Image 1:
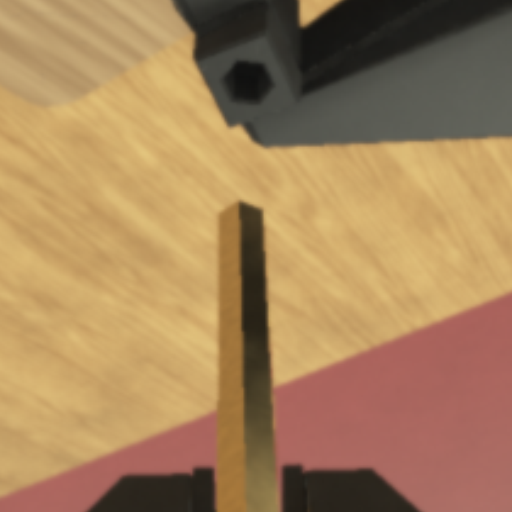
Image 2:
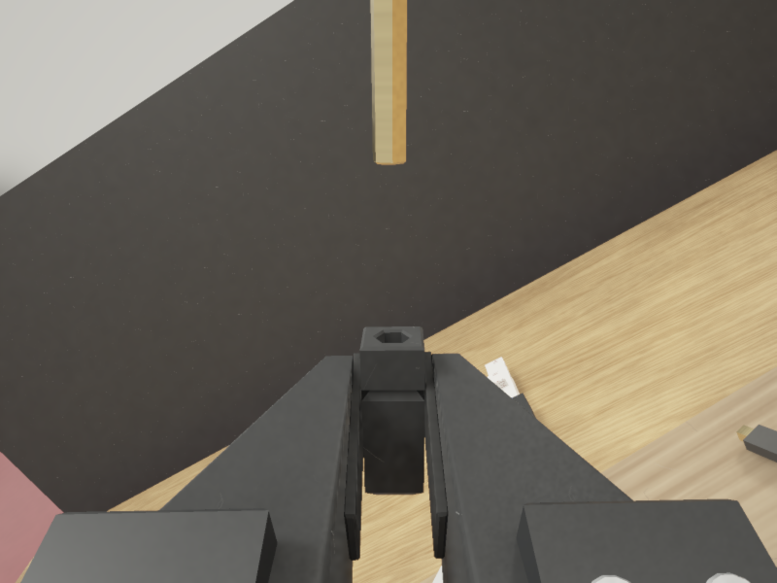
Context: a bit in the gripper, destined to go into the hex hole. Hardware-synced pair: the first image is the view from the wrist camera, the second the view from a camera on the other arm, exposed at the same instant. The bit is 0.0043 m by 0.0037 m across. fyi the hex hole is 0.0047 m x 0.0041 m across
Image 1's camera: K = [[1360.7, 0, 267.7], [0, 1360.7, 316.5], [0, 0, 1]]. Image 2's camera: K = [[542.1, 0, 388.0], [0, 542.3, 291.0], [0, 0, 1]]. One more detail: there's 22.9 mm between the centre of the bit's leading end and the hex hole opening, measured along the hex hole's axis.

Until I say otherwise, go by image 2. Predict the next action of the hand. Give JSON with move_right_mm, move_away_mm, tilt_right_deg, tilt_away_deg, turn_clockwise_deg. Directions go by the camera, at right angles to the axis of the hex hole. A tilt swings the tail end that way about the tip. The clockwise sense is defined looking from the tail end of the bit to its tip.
{"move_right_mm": 0.1, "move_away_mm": 0.0, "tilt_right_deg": -1, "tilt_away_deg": 3, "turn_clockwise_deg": -18}
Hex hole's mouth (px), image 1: [247, 82]
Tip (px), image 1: [241, 220]
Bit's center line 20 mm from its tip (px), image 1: [245, 375]
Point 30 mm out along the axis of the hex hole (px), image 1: [238, 271]
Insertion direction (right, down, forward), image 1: [0.01, -0.62, 0.78]
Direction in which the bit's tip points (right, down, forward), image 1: [-0.03, -0.60, 0.80]
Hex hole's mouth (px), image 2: [392, 336]
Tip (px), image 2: [389, 162]
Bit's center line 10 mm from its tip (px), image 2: [388, 74]
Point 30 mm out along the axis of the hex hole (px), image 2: [389, 101]
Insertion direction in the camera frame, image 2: [0.02, 0.95, 0.31]
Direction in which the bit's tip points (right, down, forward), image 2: [0.00, 0.94, 0.35]
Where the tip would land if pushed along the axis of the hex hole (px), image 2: [391, 336]
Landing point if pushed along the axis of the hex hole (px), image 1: [248, 83]
